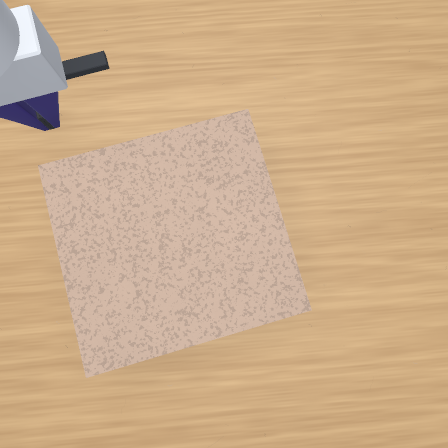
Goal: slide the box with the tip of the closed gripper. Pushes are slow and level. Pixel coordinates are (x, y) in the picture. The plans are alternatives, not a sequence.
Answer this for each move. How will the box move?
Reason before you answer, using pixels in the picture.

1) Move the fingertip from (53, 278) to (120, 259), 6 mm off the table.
Center of mass: (175, 240)
The line of the push goes through the center of mass.
That leaves almost no lever to turn it.
Answer: It slides along with almost no turn.

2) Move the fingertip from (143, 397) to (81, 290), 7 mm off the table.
Center of mass: (175, 240)
Looking along the push, its line passes 79 mm left of the center of mass.
Pushing on the left turns it clockwise.
Answer: It slides, and turns clockwise by about 30° (seen from above).

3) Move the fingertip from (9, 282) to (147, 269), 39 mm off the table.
Center of mass: (175, 240)
Looking along the push, its line passes 20 mm right of the center of mass.
Pushing on the right turns it counterclockwise.
Answer: It slides, and turns counterclockwise by about 10° (seen from above).

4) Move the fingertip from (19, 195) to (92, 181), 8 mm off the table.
Center of mass: (175, 240)
Looking along the push, its line passes 60 mm left of the center of mass.
Pushing on the left turns it clockwise.
Answer: It slides, and turns clockwise by about 15° (seen from above).

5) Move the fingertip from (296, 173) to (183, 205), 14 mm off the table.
Center of mass: (175, 240)
Looking along the push, its line passes 25 mm right of the center of mass.
Pushing on the right turns it counterclockwise.
Answer: It slides, and turns counterclockwise by about 20° (seen from above).

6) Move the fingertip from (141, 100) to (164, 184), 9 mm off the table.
Center of mass: (175, 240)
Looking along the push, its line passes 2 mm left of the center of mass.
That leaves almost no lever to turn it.
Answer: It slides along with almost no turn.
